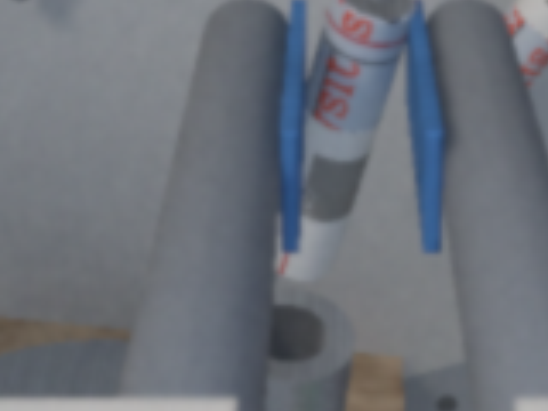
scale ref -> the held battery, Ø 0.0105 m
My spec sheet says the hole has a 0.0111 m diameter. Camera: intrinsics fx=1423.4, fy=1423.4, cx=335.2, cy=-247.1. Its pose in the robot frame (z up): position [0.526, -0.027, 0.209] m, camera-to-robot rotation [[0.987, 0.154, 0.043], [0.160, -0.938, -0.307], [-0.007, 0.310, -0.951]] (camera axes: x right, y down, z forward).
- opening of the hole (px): [288, 332]
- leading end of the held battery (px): [298, 252]
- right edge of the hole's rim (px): [328, 338]
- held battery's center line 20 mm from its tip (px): [331, 141]
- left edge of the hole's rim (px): [247, 327]
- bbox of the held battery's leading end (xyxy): [262, 225, 333, 281]
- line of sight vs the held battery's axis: 46°
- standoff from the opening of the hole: 8.8 mm
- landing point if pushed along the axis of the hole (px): [291, 305]
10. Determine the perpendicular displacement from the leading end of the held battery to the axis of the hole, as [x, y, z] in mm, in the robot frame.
[-0.3, 0.0, 5.4]
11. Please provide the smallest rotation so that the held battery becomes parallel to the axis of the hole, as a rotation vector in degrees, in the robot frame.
[-7, 0, 7]
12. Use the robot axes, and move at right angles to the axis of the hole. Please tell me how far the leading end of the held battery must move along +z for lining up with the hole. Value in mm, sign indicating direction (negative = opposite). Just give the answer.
5.4
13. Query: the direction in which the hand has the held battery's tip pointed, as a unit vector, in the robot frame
[-0.07, -0.99, -0.13]
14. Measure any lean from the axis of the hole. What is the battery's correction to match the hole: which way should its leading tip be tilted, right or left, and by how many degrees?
Right, 7 degrees
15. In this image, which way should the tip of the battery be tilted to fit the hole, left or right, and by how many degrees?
Right, 7 degrees
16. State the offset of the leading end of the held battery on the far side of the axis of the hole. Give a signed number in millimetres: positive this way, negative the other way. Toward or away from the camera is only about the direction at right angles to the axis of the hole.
5.4
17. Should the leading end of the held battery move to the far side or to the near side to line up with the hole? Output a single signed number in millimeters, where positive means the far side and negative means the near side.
-5.4
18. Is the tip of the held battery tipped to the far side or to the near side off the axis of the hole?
far side
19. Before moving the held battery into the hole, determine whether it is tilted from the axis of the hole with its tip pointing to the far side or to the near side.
far side
